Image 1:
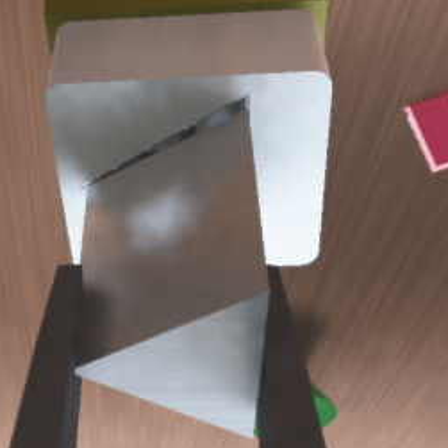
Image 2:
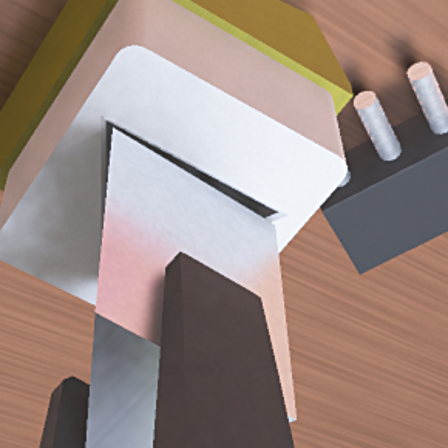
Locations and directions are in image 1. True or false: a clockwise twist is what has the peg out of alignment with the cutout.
True
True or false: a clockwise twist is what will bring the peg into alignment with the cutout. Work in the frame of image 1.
False
